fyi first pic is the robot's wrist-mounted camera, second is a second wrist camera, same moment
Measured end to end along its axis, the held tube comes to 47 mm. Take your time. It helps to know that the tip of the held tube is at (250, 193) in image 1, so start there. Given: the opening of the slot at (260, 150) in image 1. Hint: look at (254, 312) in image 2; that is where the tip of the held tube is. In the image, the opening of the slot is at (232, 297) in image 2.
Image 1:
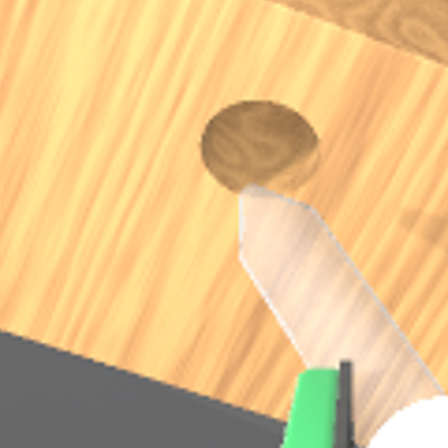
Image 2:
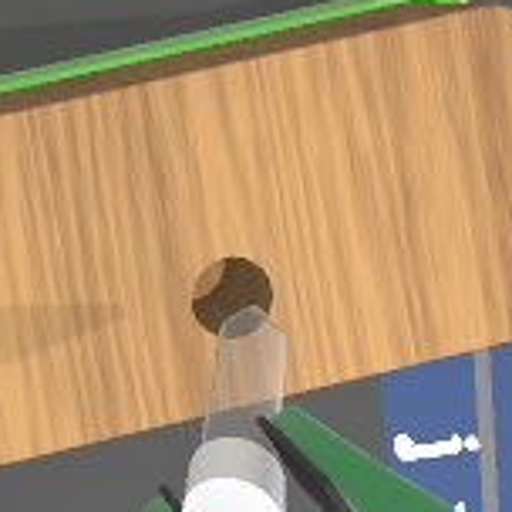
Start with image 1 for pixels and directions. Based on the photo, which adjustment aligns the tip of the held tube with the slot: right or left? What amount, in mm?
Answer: 0.4 mm right

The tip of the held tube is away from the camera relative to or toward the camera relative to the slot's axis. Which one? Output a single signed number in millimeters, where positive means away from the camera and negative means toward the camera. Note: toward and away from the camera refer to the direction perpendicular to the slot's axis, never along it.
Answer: -0.1

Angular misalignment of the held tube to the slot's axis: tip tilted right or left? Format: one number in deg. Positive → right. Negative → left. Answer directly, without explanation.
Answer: -27
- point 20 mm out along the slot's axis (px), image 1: (242, 267)
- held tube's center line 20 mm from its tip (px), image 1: (329, 312)
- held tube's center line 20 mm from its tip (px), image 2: (246, 387)
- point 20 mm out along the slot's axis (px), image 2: (285, 339)
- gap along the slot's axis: 8.0 mm
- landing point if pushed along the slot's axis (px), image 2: (234, 297)
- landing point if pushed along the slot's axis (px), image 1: (257, 149)
